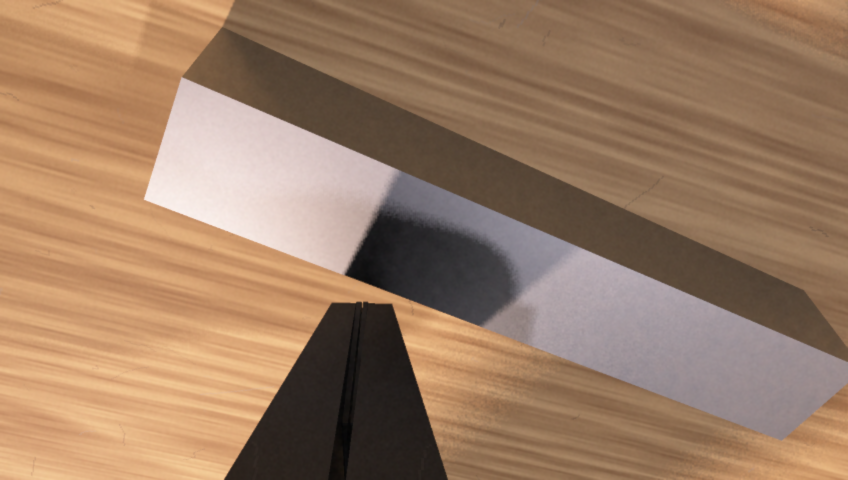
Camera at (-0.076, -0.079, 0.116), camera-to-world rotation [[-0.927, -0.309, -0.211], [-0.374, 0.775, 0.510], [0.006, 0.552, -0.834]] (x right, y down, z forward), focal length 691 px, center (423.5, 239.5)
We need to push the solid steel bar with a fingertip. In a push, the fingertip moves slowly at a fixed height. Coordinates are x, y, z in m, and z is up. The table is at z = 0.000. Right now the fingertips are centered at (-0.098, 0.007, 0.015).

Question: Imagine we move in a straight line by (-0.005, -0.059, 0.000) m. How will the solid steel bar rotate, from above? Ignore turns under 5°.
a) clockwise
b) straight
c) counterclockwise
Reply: a

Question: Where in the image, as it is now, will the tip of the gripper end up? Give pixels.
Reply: (521, 61)

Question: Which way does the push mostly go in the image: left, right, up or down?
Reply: up

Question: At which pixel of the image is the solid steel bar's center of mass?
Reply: (526, 252)

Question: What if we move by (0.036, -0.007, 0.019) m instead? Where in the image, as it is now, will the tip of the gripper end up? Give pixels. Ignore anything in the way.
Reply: (148, 311)

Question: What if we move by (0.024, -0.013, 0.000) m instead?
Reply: (258, 237)

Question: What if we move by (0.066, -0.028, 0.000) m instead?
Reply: (9, 72)

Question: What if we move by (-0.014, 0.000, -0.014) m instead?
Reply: (430, 304)
